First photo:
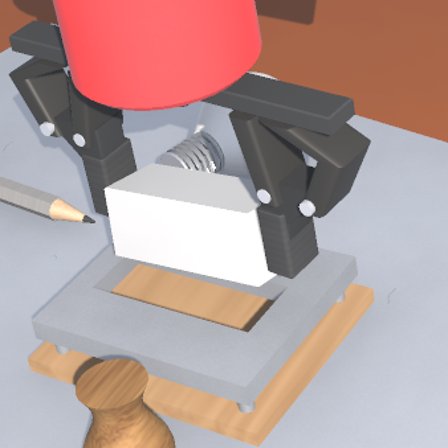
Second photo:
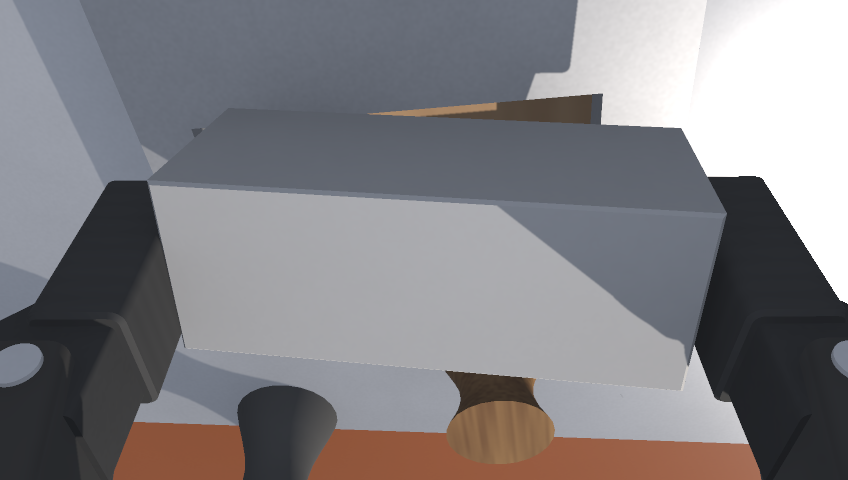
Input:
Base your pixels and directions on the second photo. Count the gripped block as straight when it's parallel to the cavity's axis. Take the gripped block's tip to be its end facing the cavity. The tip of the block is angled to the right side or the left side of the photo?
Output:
It is angled to the right side.
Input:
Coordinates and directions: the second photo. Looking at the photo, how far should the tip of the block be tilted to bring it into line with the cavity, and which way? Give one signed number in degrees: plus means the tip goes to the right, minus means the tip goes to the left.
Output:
-7°
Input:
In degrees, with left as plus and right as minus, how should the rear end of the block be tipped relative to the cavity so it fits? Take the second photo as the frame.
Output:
-7°
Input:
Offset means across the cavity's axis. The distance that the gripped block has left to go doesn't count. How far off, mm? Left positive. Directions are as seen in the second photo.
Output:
-6.4 mm
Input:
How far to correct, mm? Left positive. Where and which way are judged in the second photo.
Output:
6.4 mm
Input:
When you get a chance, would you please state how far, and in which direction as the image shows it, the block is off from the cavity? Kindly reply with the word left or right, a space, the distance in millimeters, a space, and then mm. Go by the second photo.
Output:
right 6.4 mm
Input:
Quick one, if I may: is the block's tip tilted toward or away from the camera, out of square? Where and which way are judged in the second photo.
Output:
Away
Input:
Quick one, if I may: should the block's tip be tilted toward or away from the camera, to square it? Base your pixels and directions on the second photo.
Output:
Toward
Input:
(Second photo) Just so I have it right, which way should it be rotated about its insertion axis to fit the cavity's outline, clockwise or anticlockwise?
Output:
Anticlockwise
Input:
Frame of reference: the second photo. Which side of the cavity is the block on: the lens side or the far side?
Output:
the lens side
